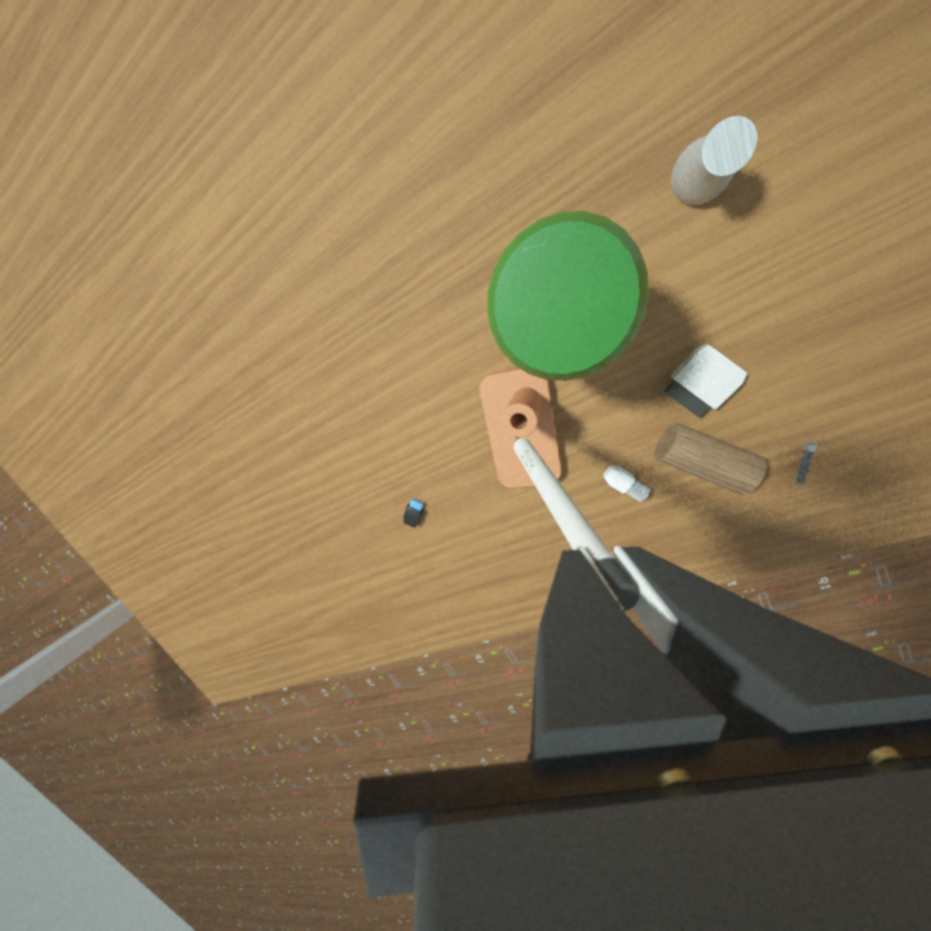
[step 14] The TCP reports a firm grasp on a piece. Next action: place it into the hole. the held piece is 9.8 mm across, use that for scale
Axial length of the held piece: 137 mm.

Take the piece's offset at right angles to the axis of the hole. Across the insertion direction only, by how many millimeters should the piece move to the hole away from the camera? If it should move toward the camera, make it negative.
-6 mm

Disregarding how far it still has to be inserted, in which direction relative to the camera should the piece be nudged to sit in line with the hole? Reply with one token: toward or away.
toward

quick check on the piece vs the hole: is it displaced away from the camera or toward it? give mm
away from the camera, 6 mm

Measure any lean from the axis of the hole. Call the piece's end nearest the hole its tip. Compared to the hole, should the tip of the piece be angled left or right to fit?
Right.

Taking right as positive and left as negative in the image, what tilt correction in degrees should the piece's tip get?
18°
